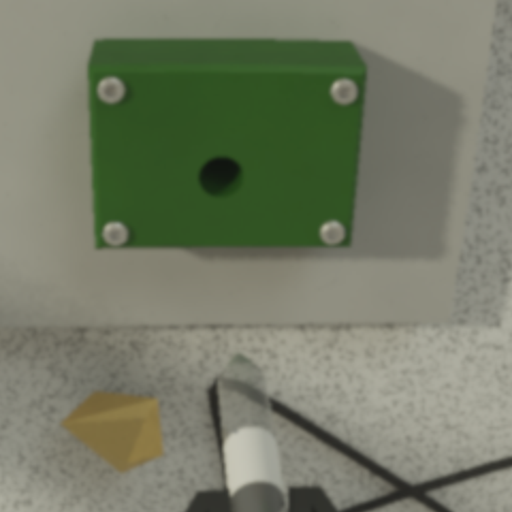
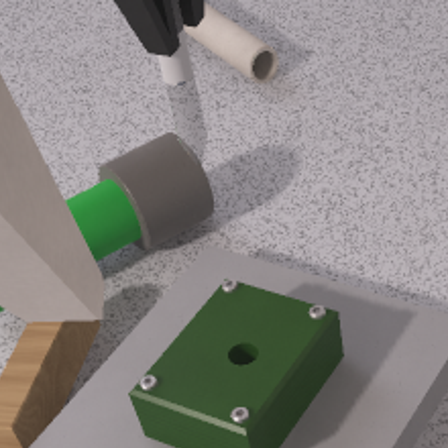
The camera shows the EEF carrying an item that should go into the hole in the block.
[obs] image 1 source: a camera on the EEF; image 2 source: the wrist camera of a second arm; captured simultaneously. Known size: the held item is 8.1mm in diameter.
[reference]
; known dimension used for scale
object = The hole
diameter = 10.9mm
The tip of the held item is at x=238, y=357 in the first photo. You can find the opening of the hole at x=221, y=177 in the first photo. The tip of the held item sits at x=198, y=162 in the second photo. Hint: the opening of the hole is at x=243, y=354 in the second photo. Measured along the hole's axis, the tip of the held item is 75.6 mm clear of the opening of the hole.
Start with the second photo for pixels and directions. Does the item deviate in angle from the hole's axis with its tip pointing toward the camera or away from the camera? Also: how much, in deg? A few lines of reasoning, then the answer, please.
If it were straight, the item would be seen about 58° from end-on
It's seen about 58° from end-on
Its tail end leans 58 - 58 = 0°
=> 0°
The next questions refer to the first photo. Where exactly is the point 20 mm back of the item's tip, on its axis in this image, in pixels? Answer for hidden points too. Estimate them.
x=247, y=428
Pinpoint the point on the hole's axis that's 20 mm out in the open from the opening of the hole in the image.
x=225, y=213
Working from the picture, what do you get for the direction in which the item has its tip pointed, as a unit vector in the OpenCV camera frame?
[-0.08, -0.58, 0.81]
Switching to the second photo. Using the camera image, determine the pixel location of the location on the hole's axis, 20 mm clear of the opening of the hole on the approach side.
x=232, y=310
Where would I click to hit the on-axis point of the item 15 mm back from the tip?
x=187, y=112
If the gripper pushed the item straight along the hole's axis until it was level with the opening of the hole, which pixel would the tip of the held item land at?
x=245, y=355
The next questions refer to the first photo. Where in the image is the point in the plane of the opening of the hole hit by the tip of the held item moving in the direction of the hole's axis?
x=218, y=181
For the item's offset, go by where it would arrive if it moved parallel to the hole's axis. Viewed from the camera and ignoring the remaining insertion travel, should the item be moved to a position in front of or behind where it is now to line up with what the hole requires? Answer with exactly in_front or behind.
in_front
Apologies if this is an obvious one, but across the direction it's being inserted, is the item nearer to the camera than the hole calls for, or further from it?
further
